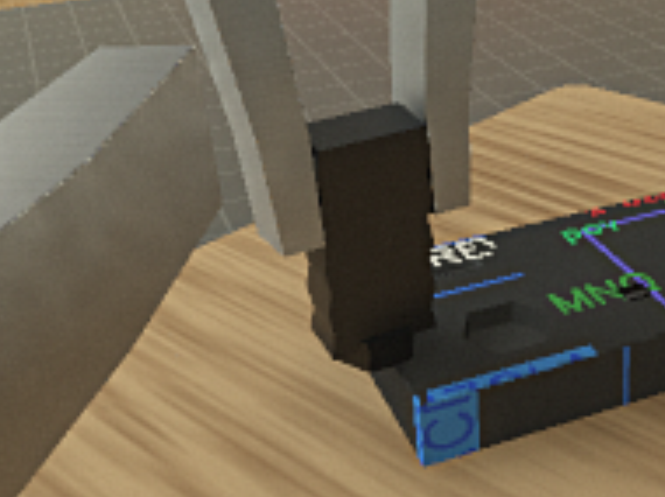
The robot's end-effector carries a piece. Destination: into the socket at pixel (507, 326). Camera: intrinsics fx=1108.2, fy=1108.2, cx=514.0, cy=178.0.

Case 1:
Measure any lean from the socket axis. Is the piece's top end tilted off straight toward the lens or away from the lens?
Toward the lens, 5 degrees.
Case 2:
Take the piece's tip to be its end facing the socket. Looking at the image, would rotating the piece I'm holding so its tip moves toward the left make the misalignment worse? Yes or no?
Yes
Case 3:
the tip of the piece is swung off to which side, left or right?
left
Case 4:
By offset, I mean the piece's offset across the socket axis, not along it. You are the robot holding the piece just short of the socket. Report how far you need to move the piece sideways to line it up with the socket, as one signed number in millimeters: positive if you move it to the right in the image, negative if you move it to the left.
+33.8 mm
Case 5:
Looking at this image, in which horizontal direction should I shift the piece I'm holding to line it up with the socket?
To the right.
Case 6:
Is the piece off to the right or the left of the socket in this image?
The left
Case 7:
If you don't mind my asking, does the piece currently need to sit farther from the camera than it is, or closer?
farther
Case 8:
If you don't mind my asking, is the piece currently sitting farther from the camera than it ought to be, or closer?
closer
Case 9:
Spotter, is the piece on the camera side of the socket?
Yes
